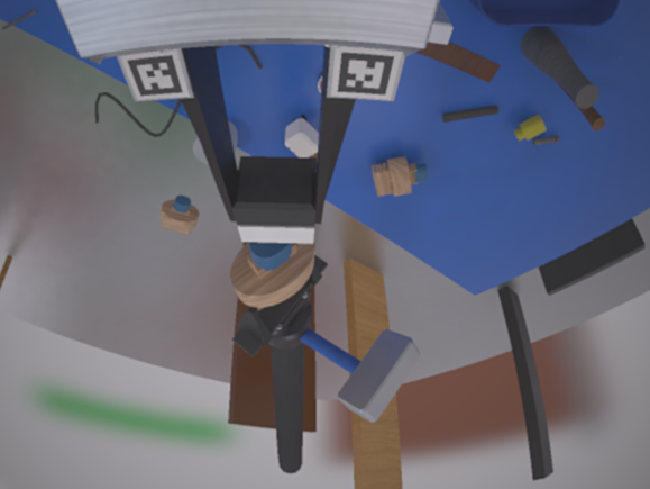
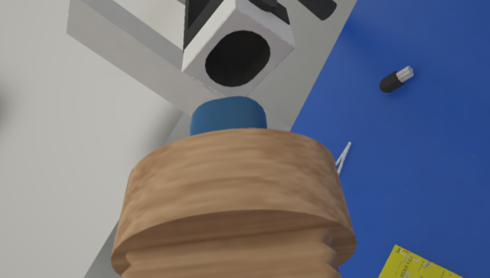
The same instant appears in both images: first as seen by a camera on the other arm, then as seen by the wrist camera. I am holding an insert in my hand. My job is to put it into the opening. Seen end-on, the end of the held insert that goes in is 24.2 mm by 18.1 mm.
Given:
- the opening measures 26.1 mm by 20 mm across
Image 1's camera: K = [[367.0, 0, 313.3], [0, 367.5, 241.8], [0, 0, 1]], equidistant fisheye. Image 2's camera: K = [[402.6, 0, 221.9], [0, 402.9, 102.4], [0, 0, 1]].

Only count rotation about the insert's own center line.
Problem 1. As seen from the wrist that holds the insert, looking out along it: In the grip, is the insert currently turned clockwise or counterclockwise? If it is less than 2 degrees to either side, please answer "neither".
counterclockwise
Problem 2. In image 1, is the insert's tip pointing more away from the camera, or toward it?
toward
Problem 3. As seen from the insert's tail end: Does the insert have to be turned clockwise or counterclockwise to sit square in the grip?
clockwise
